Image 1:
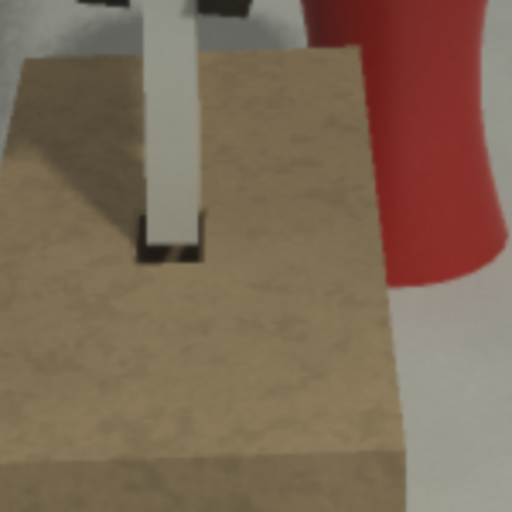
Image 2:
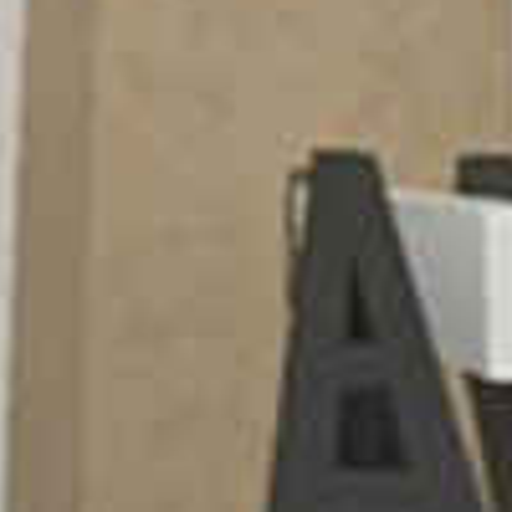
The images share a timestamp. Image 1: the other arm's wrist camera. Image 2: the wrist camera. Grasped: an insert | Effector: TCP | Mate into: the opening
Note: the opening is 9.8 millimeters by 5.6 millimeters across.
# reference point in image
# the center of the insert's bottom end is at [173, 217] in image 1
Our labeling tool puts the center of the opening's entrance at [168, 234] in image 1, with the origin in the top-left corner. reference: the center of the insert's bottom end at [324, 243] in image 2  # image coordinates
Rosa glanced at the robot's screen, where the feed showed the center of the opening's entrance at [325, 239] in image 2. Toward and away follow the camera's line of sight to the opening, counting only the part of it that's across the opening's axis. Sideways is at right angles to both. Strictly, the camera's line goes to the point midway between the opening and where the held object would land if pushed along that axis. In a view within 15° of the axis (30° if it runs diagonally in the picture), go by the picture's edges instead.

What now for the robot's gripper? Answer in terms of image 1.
Tilt the insert's rear end 2.4 deg left and 4.2 deg farther from the camera, pivoting on its tip. Shift the insert 1 mm left. Then slide it straight in.
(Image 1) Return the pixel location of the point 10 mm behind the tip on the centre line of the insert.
[172, 118]
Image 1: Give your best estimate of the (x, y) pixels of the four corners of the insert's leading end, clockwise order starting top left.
[150, 192], [199, 192], [197, 243], [147, 243]
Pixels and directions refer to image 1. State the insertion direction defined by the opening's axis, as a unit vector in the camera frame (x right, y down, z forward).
[0.03, 0.87, 0.50]
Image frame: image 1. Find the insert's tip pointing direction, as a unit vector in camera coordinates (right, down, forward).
[-0.02, 0.83, 0.56]
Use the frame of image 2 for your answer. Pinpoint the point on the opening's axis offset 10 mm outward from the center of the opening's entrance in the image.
[363, 257]
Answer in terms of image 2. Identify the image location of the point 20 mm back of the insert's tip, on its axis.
[392, 260]
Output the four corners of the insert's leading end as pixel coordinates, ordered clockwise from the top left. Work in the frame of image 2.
[296, 184], [350, 184], [352, 303], [297, 303]
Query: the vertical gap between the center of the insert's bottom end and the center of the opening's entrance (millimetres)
2
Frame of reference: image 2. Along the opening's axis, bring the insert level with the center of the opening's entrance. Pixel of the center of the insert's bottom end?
[318, 240]
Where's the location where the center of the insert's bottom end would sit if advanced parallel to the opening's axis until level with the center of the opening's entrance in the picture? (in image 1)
[174, 233]
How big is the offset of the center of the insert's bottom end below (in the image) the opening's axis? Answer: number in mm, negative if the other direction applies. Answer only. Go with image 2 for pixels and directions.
0
